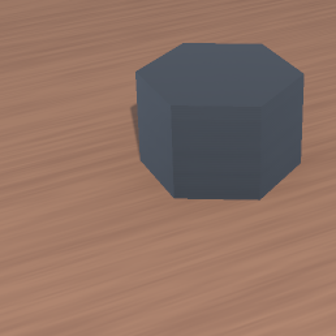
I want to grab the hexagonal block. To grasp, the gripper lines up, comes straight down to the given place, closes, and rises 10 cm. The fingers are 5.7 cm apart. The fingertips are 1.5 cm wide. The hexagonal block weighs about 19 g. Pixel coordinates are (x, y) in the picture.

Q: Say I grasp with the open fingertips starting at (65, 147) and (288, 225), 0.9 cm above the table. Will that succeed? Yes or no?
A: No
